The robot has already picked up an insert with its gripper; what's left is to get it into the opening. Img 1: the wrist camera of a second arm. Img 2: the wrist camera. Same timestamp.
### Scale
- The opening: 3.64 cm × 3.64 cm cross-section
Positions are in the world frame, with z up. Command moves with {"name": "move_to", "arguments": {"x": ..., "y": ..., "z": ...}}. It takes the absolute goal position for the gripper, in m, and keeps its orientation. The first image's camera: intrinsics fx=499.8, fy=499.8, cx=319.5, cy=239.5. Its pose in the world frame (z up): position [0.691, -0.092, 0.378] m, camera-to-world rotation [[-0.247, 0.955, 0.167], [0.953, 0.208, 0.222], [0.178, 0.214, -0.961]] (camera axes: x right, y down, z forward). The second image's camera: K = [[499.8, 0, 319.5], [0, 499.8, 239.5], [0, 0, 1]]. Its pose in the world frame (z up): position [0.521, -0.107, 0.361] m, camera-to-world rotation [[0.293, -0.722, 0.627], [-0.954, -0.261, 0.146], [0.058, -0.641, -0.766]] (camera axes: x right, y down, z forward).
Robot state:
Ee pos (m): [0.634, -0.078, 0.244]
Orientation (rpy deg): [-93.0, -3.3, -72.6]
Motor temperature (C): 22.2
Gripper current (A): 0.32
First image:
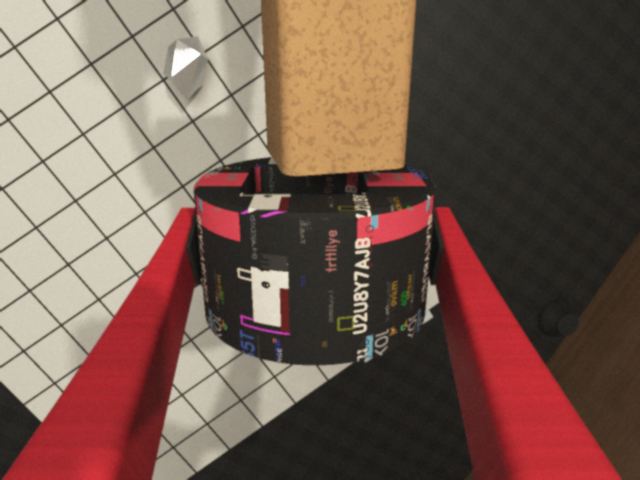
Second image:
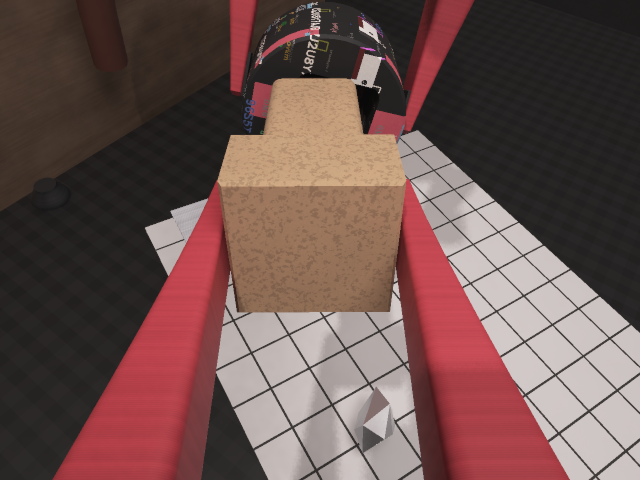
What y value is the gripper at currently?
-0.078
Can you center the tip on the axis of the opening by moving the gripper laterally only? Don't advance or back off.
{"name": "move_to", "arguments": {"x": 0.636, "y": -0.085, "z": 0.240}}
